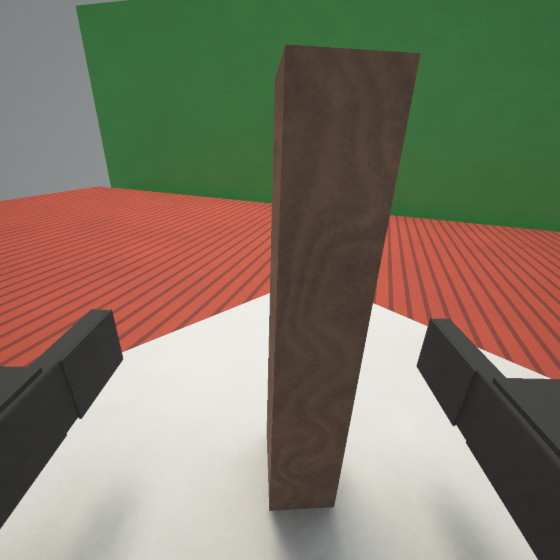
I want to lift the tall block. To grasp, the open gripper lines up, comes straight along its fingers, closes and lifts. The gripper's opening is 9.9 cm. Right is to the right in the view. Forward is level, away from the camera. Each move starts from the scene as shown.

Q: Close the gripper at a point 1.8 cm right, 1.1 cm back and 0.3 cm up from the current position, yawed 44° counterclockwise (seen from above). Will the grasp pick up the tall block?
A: No.

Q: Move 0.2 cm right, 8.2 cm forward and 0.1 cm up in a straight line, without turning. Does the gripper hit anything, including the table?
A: Yes.

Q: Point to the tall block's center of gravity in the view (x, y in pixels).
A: (309, 326)

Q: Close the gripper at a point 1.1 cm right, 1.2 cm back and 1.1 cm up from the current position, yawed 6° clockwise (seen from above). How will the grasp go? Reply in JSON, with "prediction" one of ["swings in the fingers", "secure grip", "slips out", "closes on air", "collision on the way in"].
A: {"prediction": "secure grip"}

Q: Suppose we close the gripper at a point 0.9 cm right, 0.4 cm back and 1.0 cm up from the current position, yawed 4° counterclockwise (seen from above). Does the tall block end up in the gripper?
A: Yes.
